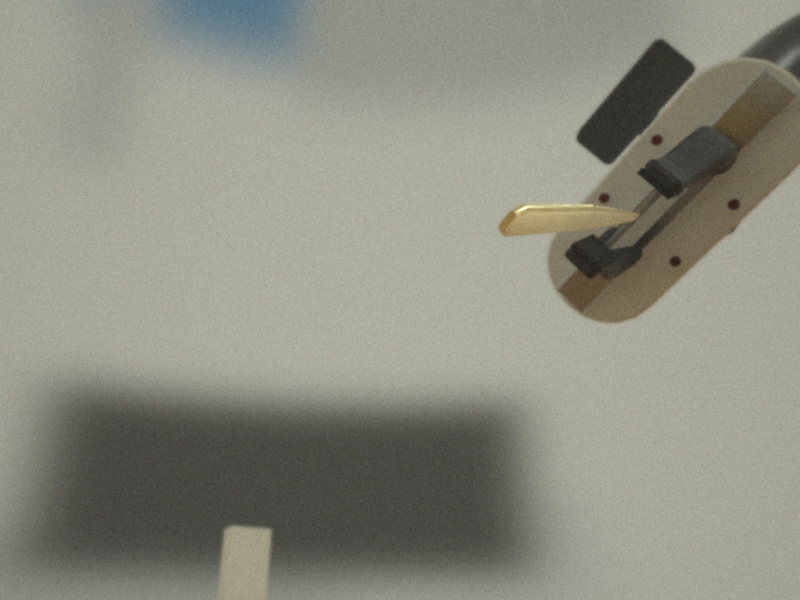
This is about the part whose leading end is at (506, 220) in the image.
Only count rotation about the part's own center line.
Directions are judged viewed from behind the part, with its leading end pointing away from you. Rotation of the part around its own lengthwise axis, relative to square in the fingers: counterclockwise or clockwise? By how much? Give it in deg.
0 degrees
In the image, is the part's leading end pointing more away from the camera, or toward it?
Toward
